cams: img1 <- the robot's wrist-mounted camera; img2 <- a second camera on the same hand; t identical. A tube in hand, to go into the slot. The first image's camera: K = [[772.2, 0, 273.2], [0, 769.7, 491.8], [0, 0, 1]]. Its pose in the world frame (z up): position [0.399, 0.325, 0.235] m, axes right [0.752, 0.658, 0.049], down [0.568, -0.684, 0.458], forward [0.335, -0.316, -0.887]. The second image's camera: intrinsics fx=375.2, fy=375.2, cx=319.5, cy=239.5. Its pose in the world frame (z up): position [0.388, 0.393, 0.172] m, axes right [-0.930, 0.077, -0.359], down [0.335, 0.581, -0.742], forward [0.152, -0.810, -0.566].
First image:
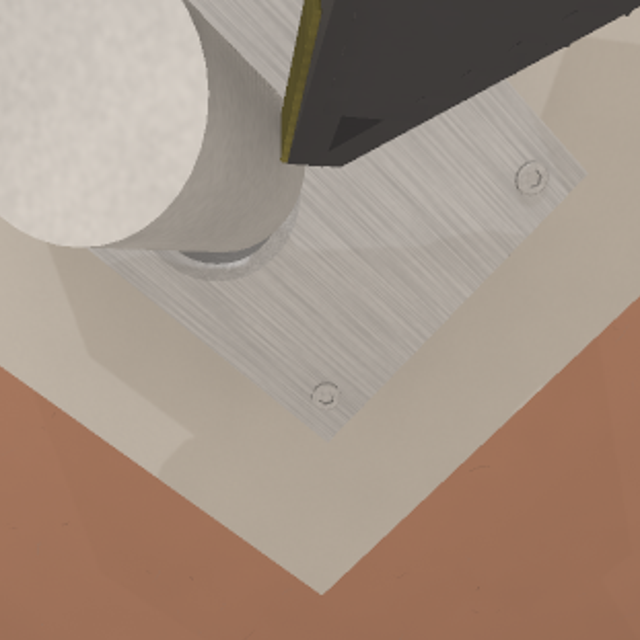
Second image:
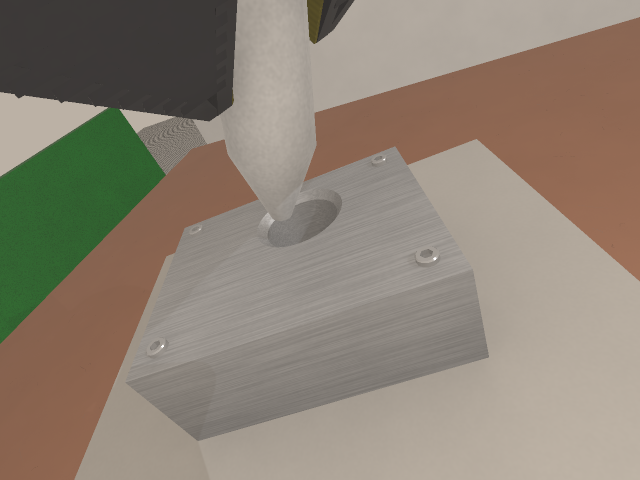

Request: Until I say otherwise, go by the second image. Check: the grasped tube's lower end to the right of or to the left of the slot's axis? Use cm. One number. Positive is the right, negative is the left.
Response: -0.3

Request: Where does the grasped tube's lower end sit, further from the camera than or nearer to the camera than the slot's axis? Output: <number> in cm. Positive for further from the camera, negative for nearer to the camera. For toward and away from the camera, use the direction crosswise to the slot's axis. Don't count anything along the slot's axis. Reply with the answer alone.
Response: -0.5

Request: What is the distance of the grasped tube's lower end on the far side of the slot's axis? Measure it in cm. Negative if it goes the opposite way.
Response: -0.5

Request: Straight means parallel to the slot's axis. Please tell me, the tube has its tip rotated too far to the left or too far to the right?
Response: Too far to the left.

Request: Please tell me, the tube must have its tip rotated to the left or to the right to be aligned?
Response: To the right.
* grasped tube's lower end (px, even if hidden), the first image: (256, 178)
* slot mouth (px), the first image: (215, 195)
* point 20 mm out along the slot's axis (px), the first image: (212, 216)
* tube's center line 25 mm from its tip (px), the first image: (196, 152)
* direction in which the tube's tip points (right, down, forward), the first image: [0.20, -0.28, 0.94]
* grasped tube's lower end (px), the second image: (281, 215)
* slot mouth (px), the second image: (298, 215)
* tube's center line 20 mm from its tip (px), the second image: (269, 127)
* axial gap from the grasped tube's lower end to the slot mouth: 0.5 cm
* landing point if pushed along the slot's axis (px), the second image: (290, 231)
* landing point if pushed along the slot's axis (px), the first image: (255, 175)
